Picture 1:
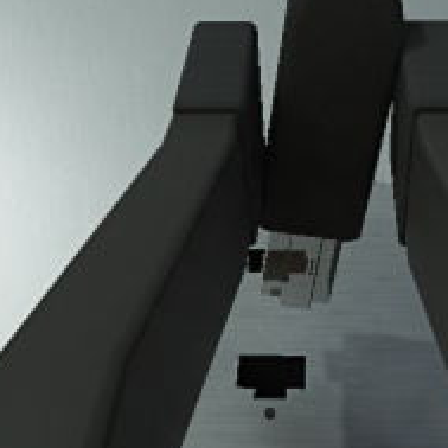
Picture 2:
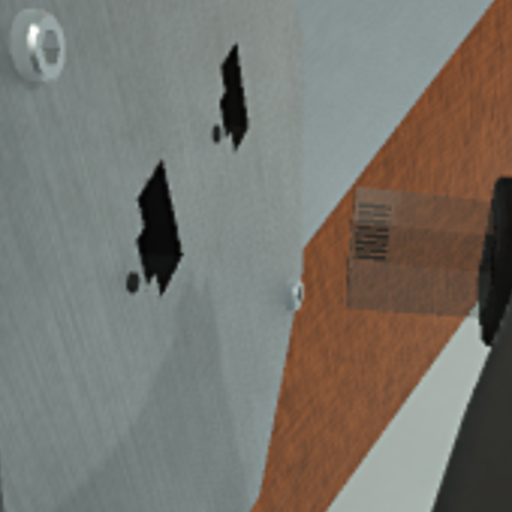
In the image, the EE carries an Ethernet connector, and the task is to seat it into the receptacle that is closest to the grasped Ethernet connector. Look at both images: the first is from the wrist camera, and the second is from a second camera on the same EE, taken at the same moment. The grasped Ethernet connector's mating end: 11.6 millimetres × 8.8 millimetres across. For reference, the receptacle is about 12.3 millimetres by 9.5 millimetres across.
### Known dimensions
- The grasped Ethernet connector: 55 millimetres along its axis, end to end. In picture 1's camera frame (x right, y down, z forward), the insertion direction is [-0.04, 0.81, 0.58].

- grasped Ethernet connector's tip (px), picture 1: (294, 287)
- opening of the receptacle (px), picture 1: (271, 371)
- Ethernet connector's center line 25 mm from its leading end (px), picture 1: (318, 162)
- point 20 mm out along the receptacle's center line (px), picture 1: (272, 294)
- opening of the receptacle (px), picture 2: (161, 228)
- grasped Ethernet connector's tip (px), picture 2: (349, 248)
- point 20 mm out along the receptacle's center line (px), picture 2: (363, 243)
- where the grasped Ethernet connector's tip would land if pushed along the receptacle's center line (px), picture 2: (179, 236)
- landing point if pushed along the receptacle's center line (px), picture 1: (292, 354)
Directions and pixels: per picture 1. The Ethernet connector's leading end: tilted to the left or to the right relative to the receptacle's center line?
left
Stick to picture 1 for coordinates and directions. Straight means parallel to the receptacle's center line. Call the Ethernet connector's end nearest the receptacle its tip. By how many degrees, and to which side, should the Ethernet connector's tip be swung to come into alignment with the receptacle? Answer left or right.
7 degrees, right
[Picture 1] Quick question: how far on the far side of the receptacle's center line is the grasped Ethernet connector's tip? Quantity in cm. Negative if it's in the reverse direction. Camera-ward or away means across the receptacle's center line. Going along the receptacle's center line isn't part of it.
0.38
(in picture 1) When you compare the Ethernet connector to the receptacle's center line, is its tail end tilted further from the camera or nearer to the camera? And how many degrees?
7 degrees further
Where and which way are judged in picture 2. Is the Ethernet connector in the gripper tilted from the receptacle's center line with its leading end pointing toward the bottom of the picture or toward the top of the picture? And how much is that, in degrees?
1 degree up
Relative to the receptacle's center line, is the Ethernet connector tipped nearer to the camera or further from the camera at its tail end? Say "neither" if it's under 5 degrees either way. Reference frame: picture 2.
further
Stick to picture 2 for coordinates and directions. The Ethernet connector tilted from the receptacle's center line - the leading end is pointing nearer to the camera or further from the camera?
nearer
